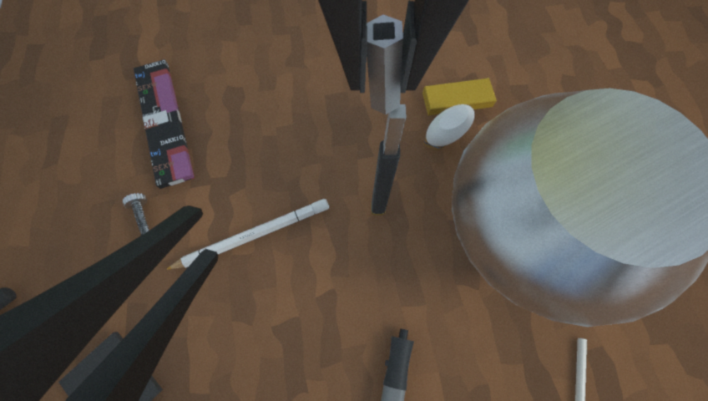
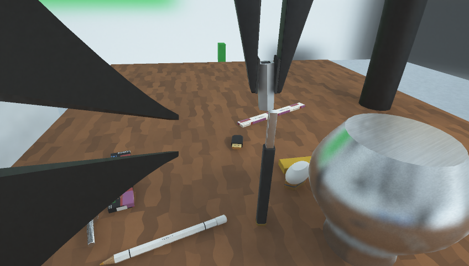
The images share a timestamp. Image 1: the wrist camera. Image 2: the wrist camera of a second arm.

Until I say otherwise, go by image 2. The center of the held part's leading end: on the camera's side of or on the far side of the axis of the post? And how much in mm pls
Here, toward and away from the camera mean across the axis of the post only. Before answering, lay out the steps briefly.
Image 2: bottom at (266, 108), post at (273, 111)
Image 1: bottom at (385, 100), post at (397, 111)
Let g be the gap along the axis, d the offset away from image 2's camera, and s the offset to the right in image 2
s ≈ -5.7 mm
In image 2 it looks 2.1 mm out along the axis: 0.92 g + 0.4 d + 0.01 s = 2.1
In image 1 it looks 3.0 mm out along the axis: 0.55 g + 0.83 d = 3.0
Solving: g = 1.1 mm, d = 2.9 mm
Answer: far side, 2.9 mm
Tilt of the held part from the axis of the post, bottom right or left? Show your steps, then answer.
Bottom at (266, 108)
30 mm back along its center line: (265, 70)
If it were straight, that would be at (269, 70)
The difference has a component of 3.8 px left
At about 1.36 px/mm, that's 3.8 / 1.36 = 2.8 mm
Its tail end leans asin(2.8 / 30) = 5° that way, so its bottom points right
Answer: right
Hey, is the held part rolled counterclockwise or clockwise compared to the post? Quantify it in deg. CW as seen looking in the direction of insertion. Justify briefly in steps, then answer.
Across its bottom, its midline runs from (258, 108) to (273, 107)
Matched to the post, that would run from (258, 108) to (273, 107)
So it's rolled about 0°
Answer: 0 deg
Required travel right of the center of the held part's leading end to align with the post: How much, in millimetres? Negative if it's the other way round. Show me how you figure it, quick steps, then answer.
Bottom at (266, 108), post at (273, 111)
Gap along the axis ≈ 1.0 mm
Pushed straight on, it lands at (265, 109)
Its miss has a component of 7.3 px left
Scale that way ≈ 1.27 px/mm
Offset = 7.3 / 1.27 = 5.7 mm
Answer: 5.7
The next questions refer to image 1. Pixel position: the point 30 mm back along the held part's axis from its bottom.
(384, 45)
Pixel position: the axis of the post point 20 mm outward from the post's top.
(404, 78)
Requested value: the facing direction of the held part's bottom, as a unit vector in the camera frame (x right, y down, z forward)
[0.09, 0.34, 0.94]
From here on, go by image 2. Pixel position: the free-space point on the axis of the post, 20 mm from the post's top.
(275, 86)
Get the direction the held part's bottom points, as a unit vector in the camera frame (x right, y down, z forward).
[0.07, 0.87, 0.48]
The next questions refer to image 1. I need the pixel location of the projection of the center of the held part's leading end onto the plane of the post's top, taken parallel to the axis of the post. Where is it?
(384, 102)
